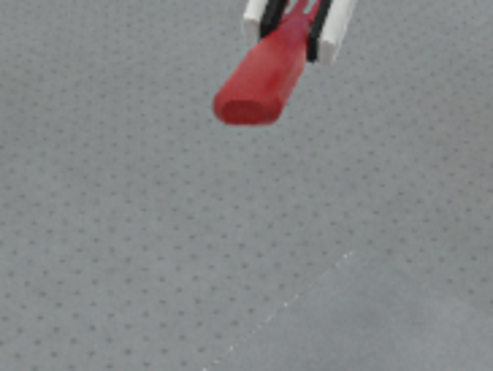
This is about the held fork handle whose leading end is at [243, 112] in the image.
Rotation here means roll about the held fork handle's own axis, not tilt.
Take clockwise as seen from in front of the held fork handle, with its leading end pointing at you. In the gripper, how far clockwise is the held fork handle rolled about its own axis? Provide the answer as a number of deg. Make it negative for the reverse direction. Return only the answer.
-15
